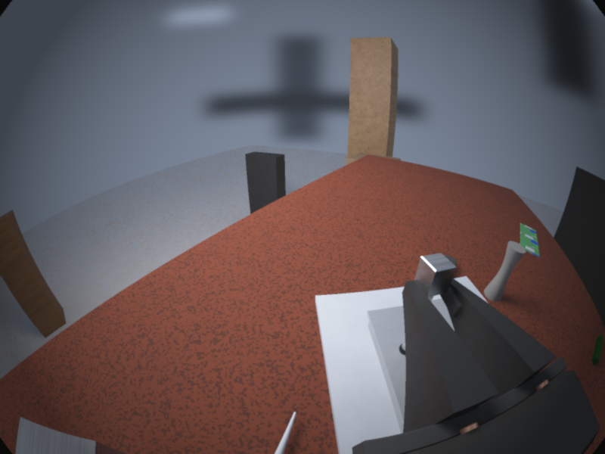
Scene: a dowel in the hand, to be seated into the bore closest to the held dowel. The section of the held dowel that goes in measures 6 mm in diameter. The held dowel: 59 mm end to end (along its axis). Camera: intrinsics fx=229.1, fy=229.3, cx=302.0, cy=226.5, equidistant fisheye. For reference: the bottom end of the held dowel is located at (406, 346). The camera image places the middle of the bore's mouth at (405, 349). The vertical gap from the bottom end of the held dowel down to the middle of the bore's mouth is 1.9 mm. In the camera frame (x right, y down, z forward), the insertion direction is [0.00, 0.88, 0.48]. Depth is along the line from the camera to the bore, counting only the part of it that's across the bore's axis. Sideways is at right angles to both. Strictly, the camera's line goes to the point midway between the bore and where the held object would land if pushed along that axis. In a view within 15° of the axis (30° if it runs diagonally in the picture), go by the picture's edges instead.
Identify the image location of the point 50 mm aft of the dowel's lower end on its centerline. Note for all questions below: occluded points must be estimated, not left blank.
(433, 278)
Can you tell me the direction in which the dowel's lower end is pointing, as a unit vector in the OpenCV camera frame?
[0.03, 0.91, 0.42]
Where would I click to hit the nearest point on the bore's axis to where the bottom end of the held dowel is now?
(406, 347)
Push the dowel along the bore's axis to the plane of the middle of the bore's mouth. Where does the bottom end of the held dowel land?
(405, 348)
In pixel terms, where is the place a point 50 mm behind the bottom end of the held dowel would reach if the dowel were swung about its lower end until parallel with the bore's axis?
(439, 283)
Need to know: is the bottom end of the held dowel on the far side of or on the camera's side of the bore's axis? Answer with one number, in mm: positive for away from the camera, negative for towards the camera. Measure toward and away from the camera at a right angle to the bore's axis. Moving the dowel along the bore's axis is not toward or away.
0.5
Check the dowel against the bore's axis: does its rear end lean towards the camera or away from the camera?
Away
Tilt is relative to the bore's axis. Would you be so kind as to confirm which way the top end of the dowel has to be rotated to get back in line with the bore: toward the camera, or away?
Toward
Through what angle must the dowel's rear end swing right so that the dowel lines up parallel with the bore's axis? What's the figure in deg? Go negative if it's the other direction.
4
